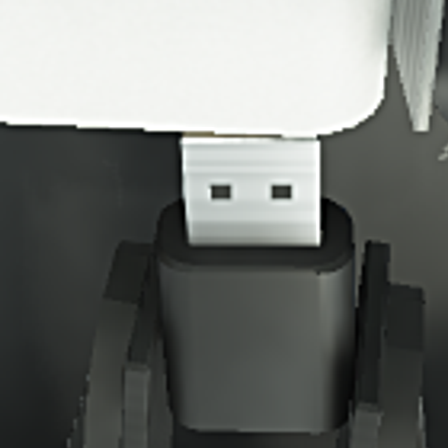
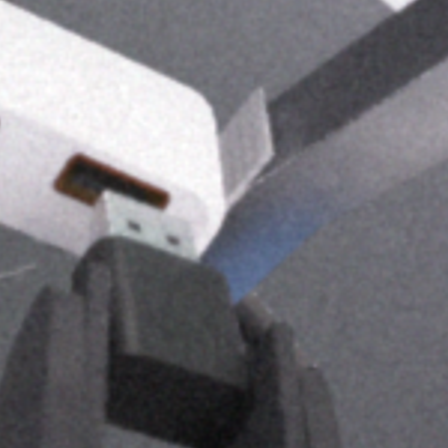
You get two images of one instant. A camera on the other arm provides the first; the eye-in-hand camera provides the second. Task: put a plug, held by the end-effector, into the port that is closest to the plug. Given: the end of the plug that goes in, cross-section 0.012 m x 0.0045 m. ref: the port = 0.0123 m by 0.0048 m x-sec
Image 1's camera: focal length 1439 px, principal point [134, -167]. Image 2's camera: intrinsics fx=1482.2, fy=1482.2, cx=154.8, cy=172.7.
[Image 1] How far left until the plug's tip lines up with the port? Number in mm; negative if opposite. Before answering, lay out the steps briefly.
Tip at [249, 123], port at [207, 95]
Gap along the axis ≈ 3.0 mm
Pushed straight in, it lands at [251, 96]
Its miss has a component of 43.8 px right
Scale that way ≈ 11.59 px/mm
Offset = 43.8 / 11.59 = 3.8 mm
So: 3.8

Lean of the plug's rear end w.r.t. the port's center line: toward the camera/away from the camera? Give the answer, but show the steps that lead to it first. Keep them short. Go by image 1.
Tip at [249, 123]
30 mm back along its center line: [259, 372]
If it were straight, that would be at [237, 364]
The difference has a component of 7.4 px toward the camera
At about 8.26 px/mm, that's 7.4 / 8.26 = 0.9 mm
Its rear end leans asin(0.9 / 30) = 2° that way, so its tip points away from the camera
So: toward

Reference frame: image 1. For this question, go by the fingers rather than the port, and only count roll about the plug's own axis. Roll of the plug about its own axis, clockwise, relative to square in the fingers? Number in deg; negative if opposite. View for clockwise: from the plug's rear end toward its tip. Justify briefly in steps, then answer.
Across its tip, its midline runs from [181, 123] to [318, 123]
Square in the fingers, that would run from [182, 119] to [318, 128]
So it's rolled about 6° clockwise
So: 6
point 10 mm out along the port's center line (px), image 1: [204, 183]
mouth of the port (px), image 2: [112, 191]
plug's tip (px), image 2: [139, 218]
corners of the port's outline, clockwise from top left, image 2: [76, 157], [166, 196], [147, 224], [58, 186]
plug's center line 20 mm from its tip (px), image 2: [157, 326]
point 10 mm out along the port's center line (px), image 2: [113, 241]
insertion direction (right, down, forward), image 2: [-0.03, -0.56, 0.83]
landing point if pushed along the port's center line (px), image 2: [139, 204]
